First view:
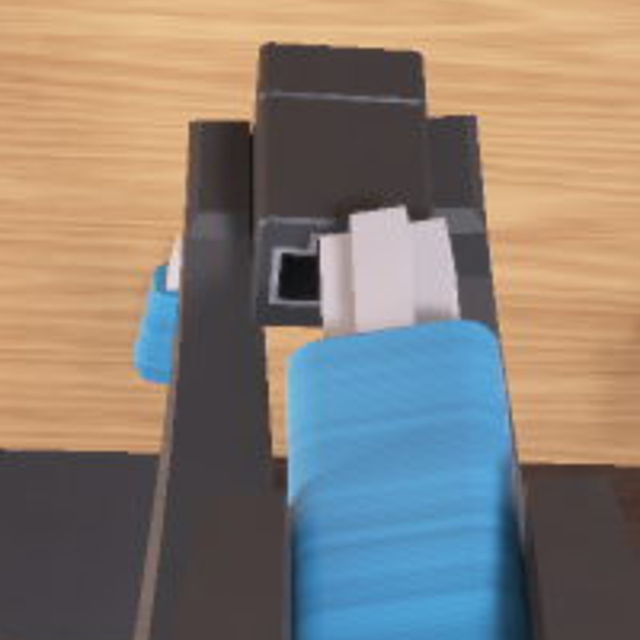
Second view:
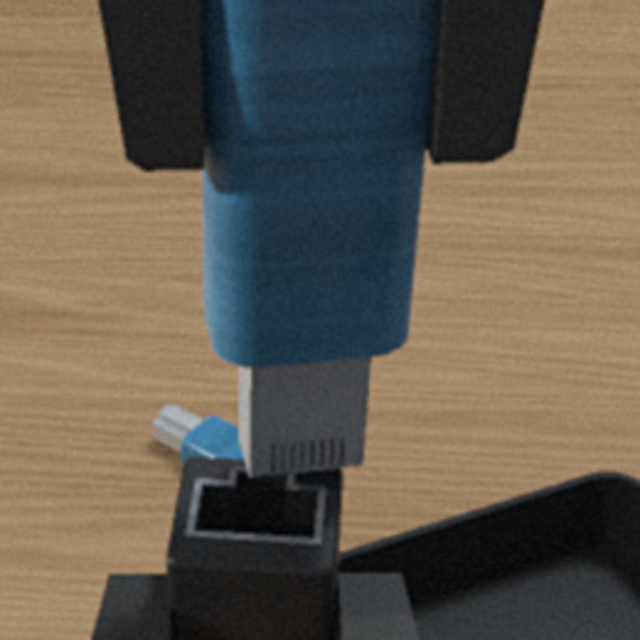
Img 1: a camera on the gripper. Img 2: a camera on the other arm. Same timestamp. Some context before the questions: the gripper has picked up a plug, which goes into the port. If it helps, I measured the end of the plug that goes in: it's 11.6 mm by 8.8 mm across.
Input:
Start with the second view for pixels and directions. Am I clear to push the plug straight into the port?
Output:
Not yet. Swing the plug's rear end 3° closer to the camera, pivoting on its tip. Twist it 16° clockwise, as seen from its rear end. Shift the plug 4.3 mm left and 6.5 mm closer to the camera. Then guide it straight in.
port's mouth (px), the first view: (340, 279)
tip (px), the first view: (387, 250)
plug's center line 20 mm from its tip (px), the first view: (398, 416)
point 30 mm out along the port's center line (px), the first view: (347, 542)
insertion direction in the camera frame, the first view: [-0.04, -0.82, 0.56]
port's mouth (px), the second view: (256, 511)
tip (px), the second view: (300, 452)
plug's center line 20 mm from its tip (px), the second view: (306, 282)
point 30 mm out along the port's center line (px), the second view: (255, 257)
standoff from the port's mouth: 2.0 mm
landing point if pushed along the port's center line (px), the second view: (299, 467)
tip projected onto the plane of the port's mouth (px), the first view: (386, 233)

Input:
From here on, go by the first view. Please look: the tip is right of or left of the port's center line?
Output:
right

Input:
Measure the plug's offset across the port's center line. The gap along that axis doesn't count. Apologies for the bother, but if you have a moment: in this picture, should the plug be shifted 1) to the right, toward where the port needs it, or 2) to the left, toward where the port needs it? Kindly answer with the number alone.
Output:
2
